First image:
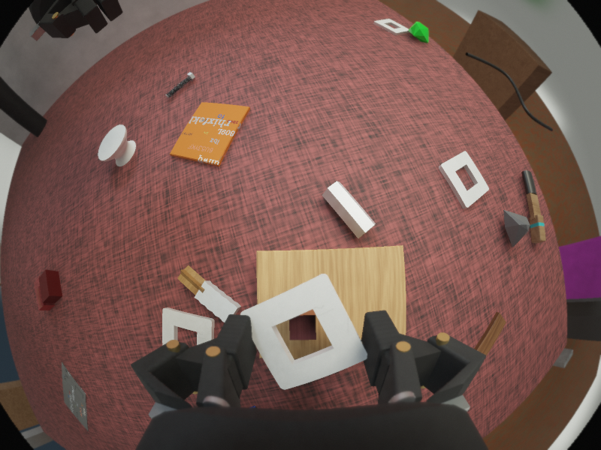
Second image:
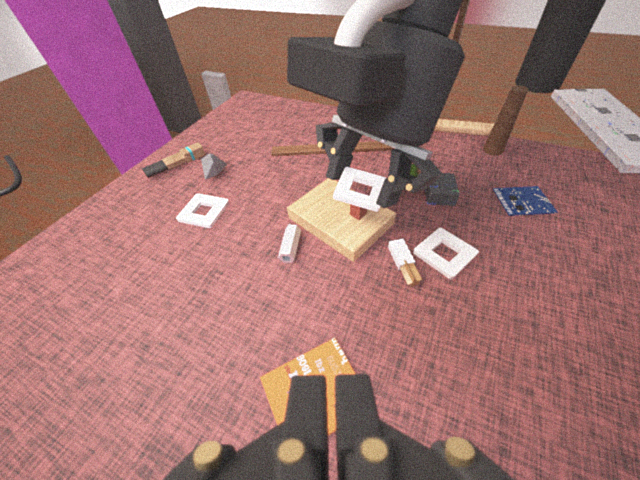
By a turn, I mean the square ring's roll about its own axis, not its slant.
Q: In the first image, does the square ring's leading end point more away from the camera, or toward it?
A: away
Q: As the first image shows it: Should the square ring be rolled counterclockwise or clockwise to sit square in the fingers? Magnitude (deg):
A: 25° clockwise
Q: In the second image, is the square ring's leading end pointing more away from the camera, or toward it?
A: away
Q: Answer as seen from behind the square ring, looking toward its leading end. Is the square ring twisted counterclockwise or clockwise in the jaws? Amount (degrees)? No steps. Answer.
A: 25° counterclockwise
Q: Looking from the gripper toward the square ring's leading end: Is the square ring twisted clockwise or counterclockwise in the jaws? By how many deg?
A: 25° counterclockwise
